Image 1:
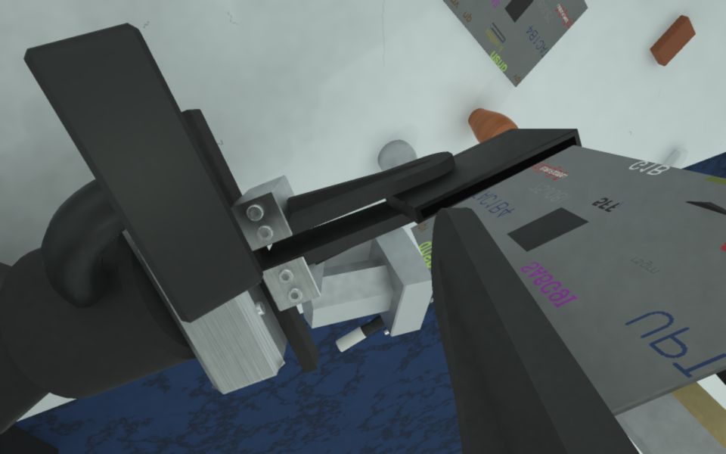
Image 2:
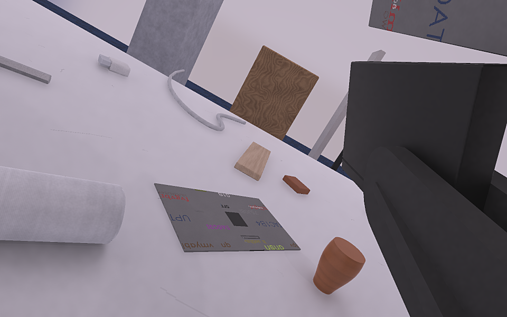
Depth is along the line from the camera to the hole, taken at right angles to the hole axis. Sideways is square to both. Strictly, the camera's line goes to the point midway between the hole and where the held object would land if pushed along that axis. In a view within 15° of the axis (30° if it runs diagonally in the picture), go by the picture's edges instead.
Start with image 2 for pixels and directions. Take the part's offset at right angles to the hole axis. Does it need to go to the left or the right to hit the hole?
left
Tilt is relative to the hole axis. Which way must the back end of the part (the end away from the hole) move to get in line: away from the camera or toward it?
Away from the camera
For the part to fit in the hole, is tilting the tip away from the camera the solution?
No
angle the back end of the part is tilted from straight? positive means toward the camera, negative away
+10°
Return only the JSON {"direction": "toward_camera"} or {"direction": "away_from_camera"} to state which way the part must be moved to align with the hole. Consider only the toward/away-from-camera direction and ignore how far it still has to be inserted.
{"direction": "away_from_camera"}
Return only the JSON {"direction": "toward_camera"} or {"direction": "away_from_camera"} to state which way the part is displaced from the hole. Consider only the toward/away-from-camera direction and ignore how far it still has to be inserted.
{"direction": "toward_camera"}
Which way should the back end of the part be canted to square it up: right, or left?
It should be canted left.
